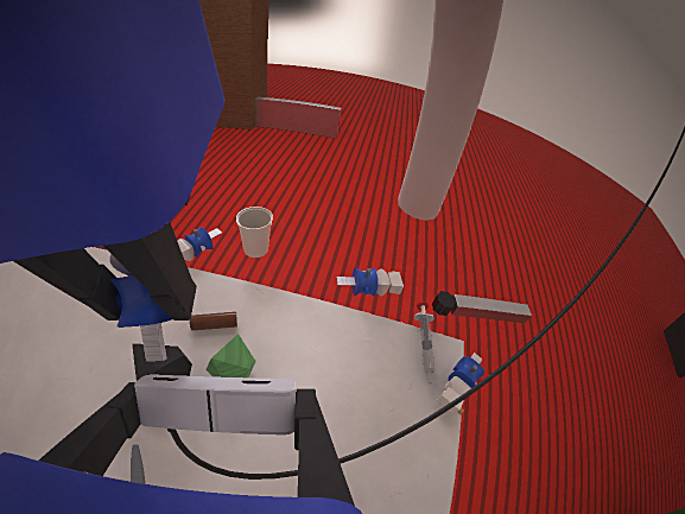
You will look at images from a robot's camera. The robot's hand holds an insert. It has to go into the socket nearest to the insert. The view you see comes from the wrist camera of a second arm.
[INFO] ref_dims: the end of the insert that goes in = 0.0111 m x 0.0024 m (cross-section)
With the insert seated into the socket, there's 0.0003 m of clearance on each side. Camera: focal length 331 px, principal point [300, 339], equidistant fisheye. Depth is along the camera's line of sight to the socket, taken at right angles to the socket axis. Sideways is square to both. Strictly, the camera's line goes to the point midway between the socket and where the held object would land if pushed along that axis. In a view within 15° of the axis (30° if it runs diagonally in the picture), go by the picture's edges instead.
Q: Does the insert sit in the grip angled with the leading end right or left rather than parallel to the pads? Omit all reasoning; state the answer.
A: Right
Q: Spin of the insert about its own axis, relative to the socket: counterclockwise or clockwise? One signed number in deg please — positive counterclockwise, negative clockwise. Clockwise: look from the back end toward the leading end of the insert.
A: -4
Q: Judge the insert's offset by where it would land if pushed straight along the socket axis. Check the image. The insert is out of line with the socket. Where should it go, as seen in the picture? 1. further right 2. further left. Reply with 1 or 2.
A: 1
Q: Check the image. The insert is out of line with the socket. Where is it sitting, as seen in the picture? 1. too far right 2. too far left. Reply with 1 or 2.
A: 2
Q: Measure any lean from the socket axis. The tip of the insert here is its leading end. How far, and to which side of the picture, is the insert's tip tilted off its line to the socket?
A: 5° to the right
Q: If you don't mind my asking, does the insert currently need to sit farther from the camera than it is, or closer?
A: closer
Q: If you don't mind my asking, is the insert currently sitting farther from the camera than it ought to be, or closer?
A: farther
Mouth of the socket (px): [164, 379]
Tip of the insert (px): [155, 360]
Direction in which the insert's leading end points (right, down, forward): [0.07, 0.97, 0.23]
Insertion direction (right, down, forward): [-0.01, 0.98, 0.21]
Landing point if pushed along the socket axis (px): [157, 377]
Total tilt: 5 degrees
